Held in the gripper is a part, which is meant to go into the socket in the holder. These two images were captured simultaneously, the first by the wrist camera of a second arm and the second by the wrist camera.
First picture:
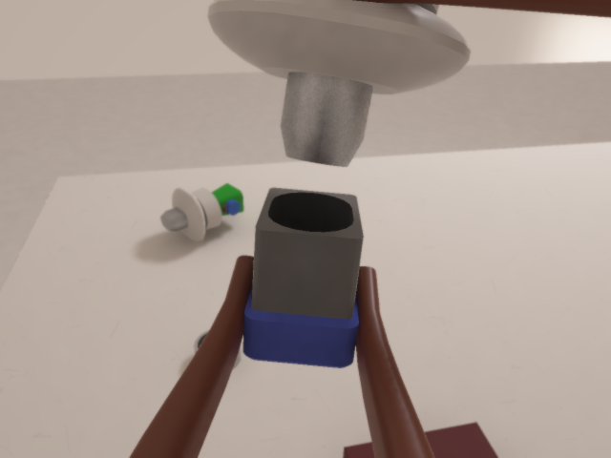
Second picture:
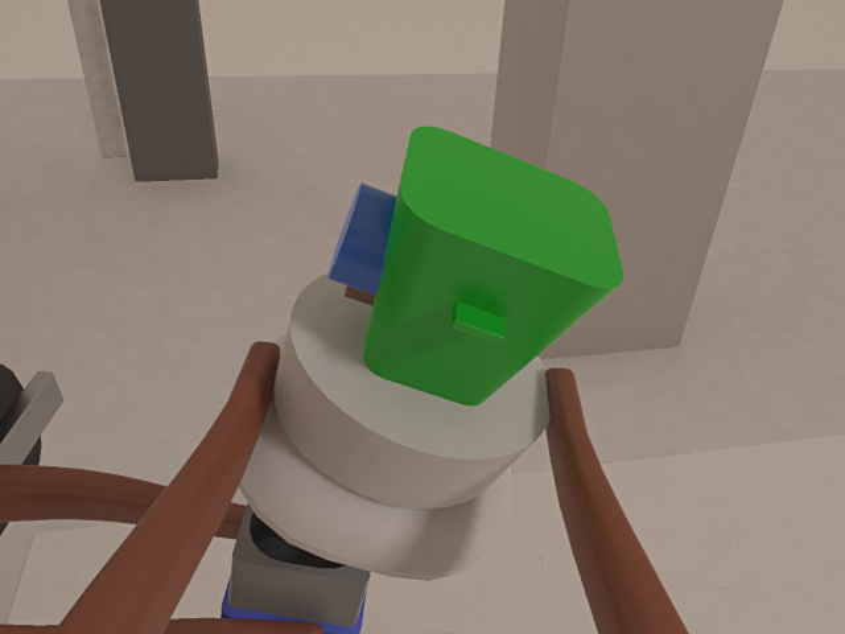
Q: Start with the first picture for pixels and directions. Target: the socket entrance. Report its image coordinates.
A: (311, 210)
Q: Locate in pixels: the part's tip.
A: (317, 160)
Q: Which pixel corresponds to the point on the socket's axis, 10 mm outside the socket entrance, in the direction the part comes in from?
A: (315, 169)
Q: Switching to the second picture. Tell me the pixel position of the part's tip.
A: (340, 505)
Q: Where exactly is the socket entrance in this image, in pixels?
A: (309, 528)
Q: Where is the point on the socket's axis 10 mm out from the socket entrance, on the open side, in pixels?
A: (314, 501)
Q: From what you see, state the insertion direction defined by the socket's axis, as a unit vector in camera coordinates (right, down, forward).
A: [-0.21, 0.78, 0.59]
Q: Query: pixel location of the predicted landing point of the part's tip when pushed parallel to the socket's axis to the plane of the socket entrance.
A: (334, 533)
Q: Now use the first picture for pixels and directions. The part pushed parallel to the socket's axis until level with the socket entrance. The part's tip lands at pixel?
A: (313, 202)
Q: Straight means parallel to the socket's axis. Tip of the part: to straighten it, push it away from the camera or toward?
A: Away
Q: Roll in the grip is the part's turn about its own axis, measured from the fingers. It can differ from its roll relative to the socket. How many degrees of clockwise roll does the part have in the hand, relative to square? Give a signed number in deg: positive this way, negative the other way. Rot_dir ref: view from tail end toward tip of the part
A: 1.3
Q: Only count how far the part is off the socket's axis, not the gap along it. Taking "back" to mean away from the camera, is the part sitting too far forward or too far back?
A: too far back
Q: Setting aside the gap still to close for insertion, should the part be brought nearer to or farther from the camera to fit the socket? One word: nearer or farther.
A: nearer
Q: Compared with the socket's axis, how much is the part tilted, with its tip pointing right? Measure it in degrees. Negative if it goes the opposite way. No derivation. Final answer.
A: -4.4
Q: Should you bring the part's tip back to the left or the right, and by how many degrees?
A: The right, 4.4°
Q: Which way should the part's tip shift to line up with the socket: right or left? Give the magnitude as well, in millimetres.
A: 0.2 mm left
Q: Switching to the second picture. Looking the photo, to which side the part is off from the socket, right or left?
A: Right
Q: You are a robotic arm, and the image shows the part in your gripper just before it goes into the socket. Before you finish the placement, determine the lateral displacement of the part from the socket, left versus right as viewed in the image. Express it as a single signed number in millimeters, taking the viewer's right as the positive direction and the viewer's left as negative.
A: +5.9 mm
